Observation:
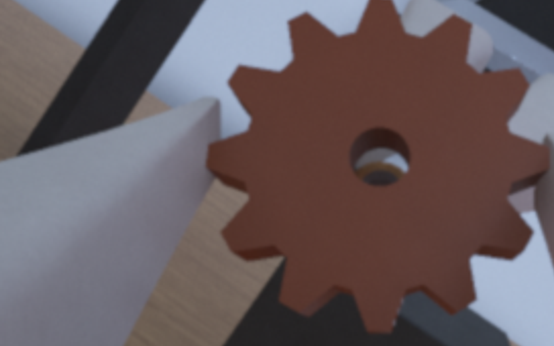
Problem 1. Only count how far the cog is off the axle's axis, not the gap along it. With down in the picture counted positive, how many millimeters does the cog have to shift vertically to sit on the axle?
2.5 mm

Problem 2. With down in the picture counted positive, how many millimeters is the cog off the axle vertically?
-2.5 mm

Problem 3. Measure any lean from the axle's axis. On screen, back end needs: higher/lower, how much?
Lower, 9°
